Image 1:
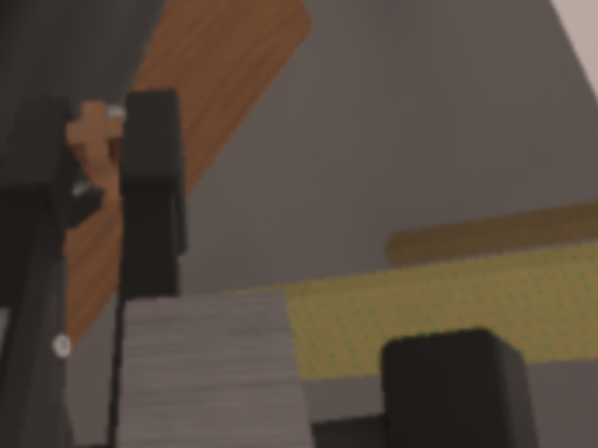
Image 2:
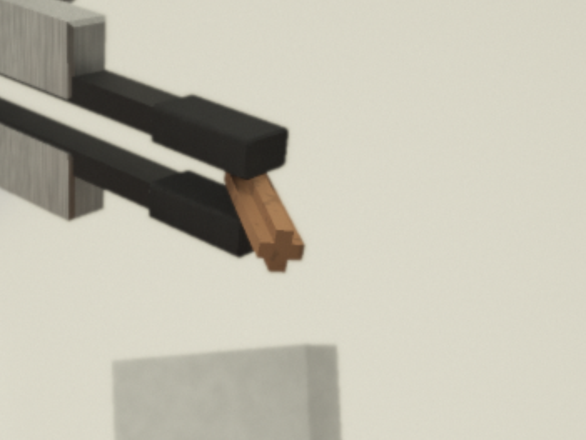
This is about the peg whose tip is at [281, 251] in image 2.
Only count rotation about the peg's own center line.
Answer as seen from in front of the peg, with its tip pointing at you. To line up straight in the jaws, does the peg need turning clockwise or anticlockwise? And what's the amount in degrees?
Anticlockwise, 4.7°
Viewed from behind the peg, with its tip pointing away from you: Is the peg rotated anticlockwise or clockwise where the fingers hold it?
Anticlockwise
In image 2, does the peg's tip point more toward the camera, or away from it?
Toward
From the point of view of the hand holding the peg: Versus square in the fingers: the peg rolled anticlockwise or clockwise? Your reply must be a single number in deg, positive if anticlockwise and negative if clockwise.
4.7
